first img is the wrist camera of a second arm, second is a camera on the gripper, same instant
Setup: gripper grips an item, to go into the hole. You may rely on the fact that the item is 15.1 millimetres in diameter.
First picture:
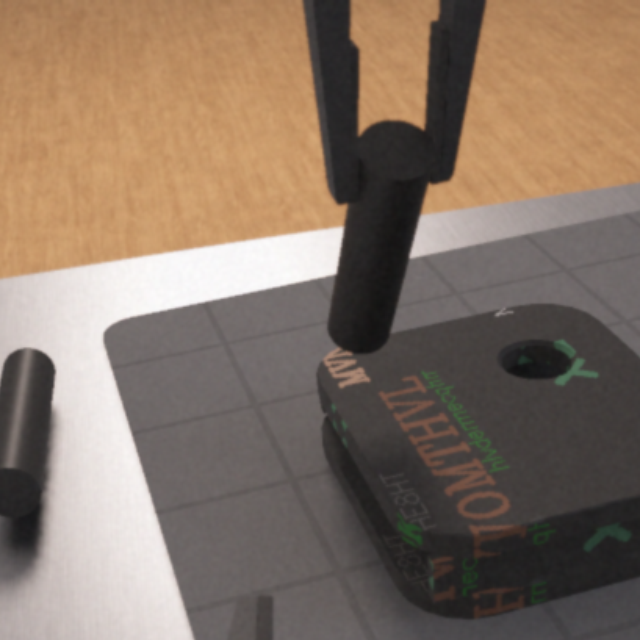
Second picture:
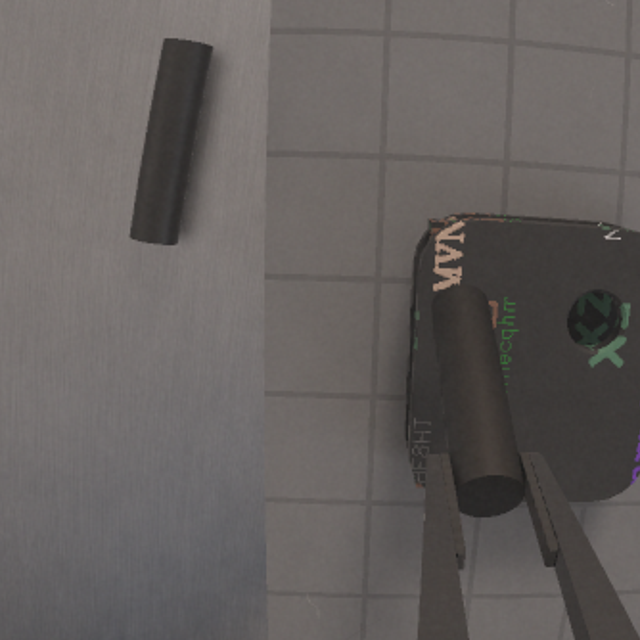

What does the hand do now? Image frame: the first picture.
Swing the item's rear end 11° left and 27° away from the camera, pivoting on its leading end. Shift the item 42.4 mm right and 10.6 mm away from the camera. Then guide it straight in.
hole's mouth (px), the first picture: (536, 359)
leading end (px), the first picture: (358, 327)
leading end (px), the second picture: (459, 306)
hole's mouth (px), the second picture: (596, 322)
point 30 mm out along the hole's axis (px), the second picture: (631, 348)
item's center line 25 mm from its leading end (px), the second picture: (470, 375)
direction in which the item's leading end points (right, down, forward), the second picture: [-0.01, -0.70, 0.72]
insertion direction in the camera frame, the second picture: [-0.01, -0.27, 0.96]
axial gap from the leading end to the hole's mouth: 15.9 mm
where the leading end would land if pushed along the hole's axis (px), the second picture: (451, 295)
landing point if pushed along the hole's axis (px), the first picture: (362, 385)
